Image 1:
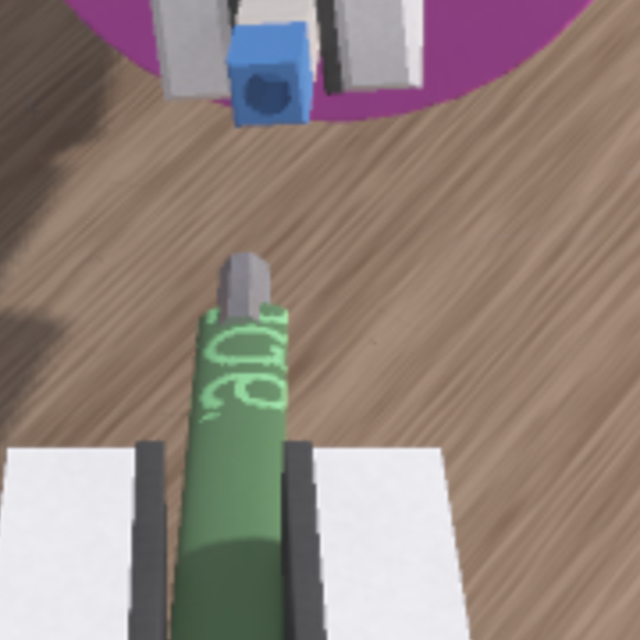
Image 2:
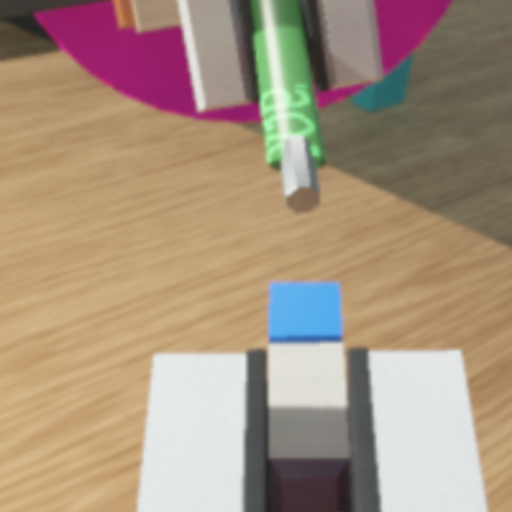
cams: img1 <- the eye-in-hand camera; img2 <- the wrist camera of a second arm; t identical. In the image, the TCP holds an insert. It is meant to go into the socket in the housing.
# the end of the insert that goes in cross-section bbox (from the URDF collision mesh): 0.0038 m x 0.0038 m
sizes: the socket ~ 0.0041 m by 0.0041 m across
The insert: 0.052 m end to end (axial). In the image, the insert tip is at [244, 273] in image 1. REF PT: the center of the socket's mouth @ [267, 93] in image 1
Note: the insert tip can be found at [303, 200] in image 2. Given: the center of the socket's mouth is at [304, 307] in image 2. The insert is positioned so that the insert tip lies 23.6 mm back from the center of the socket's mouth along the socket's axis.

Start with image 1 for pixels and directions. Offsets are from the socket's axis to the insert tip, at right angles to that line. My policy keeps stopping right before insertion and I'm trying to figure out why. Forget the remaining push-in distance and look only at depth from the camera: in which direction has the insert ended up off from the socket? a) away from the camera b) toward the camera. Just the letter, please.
a
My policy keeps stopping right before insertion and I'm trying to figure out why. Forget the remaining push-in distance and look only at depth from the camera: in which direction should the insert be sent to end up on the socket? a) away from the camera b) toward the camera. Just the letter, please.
b
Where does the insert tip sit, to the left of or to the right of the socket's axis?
Right
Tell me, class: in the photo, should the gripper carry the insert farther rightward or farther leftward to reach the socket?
It should carry it farther leftward.
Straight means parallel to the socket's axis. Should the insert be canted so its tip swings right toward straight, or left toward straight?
Right
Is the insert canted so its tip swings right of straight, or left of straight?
Left
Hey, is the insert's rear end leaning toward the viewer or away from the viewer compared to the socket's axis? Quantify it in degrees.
Toward, 3°
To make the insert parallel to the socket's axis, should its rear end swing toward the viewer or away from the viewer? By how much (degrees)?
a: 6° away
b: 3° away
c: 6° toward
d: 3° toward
b
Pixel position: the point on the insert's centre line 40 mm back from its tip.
[227, 597]
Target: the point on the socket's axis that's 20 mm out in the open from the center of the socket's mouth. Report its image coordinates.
[245, 203]
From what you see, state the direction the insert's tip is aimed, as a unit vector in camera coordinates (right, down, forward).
[0.05, -0.34, 0.94]
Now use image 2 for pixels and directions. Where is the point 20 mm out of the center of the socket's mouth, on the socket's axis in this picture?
[301, 187]
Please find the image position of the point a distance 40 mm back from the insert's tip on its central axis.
[277, 20]
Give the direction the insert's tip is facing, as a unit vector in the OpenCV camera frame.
[0.08, 0.51, -0.86]
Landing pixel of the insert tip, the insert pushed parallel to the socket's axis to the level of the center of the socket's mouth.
[306, 341]
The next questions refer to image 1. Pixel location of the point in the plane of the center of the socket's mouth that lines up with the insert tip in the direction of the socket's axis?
[269, 137]
